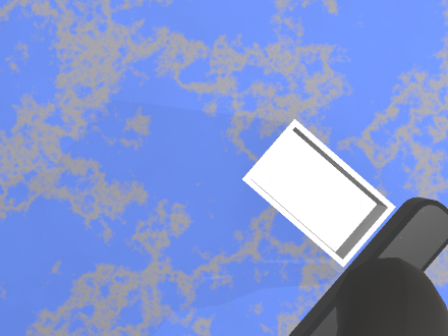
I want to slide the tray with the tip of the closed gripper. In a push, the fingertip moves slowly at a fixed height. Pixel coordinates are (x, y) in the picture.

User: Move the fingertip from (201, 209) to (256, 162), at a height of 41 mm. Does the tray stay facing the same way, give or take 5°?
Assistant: No.
